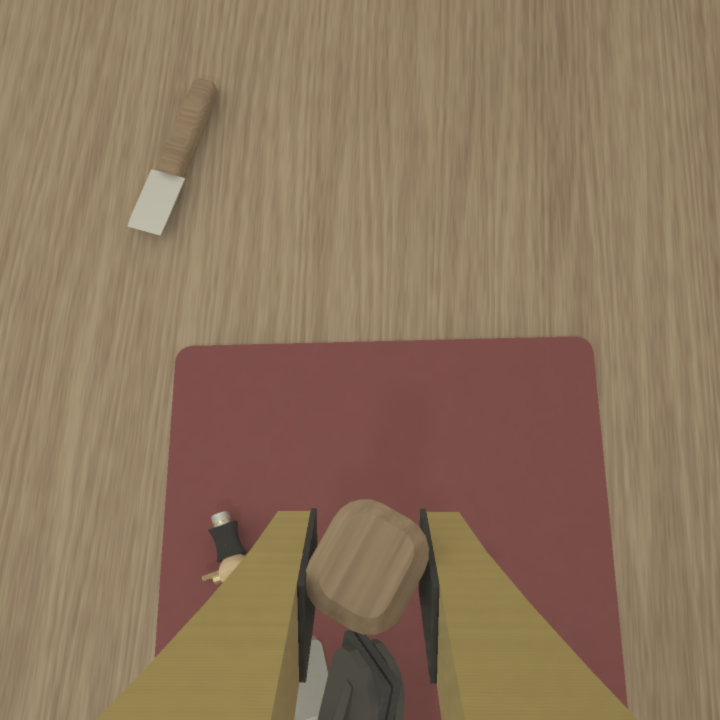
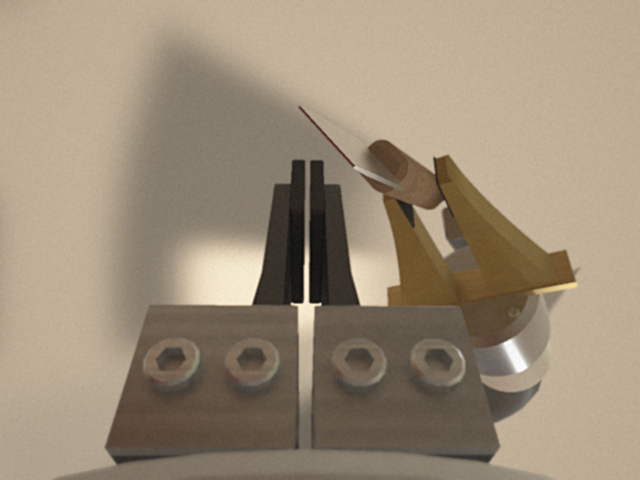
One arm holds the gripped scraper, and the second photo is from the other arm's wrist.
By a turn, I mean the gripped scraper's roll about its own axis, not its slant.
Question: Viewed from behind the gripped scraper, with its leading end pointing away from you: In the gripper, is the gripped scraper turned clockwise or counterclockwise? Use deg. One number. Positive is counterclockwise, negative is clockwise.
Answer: -29.0
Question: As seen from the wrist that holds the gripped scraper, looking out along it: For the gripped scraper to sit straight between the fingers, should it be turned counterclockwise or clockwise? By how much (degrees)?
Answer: 29.0° counterclockwise
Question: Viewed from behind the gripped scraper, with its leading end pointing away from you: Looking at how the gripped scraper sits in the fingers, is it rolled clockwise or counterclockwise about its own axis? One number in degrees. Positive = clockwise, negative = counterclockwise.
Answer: 29.0
